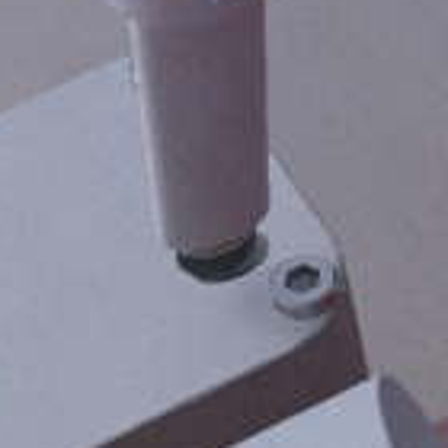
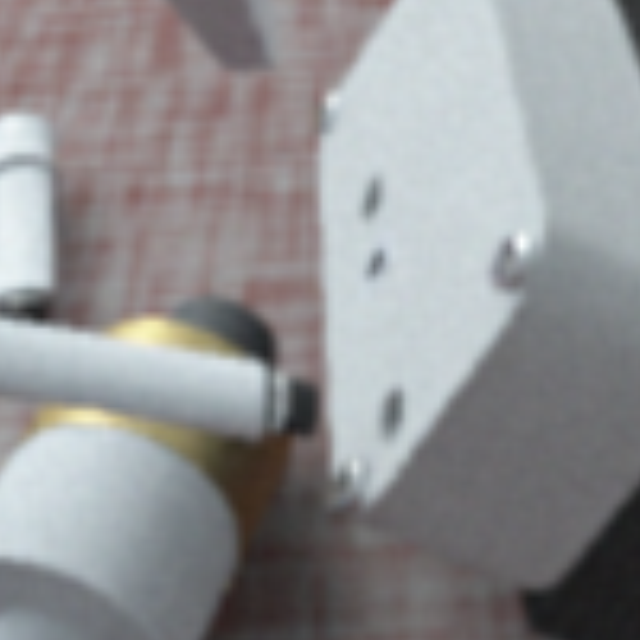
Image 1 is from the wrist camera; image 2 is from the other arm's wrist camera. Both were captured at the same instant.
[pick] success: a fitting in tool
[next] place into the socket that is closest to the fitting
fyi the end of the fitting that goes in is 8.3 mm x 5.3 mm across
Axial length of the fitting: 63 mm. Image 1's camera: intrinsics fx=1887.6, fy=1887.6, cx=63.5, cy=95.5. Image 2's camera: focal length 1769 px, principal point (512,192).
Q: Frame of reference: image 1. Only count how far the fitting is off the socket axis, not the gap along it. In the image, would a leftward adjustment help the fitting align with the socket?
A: No
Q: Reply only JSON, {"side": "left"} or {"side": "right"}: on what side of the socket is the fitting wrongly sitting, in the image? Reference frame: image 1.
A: {"side": "left"}
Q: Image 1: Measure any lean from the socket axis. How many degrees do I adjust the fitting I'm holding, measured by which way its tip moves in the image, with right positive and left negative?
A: 6°
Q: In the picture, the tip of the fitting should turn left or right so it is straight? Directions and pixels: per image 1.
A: right
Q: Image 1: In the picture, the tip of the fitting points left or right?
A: left
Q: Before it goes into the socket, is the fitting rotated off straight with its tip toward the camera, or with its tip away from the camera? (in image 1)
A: It's rotated with its tip away from the camera.
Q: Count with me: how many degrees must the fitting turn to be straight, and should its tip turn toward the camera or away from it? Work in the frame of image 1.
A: 12 degrees, toward the camera.
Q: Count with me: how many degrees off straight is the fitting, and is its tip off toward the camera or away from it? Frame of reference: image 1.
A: 12 degrees, away from the camera.
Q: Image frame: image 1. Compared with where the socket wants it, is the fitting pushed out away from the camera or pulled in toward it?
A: Pulled in
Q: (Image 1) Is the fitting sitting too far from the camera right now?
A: No
